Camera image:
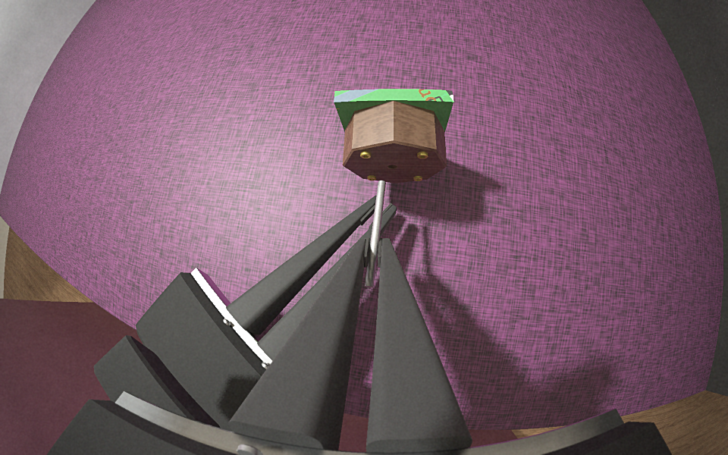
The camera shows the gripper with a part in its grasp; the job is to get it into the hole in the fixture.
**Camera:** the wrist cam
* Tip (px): (382, 182)
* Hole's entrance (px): (392, 167)
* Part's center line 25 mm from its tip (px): (377, 221)
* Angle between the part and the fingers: 45.9 deg
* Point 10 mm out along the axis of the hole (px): (392, 183)
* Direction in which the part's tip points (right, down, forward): [0.13, -0.91, 0.39]
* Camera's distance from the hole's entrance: 16.8 cm
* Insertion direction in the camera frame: [0.04, -0.98, 0.18]
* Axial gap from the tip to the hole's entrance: 9.3 mm
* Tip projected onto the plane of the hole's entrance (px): (382, 168)
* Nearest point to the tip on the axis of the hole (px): (392, 181)

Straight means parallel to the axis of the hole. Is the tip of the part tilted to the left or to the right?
The tip is tilted to the right.

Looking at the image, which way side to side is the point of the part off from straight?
Right

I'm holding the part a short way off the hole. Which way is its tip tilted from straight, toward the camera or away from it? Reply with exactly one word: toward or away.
away

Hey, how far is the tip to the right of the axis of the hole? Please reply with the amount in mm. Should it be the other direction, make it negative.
-5.8

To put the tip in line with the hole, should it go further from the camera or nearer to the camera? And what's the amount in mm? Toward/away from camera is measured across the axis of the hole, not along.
1.8 mm nearer

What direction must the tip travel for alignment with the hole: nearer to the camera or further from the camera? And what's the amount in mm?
1.8 mm nearer
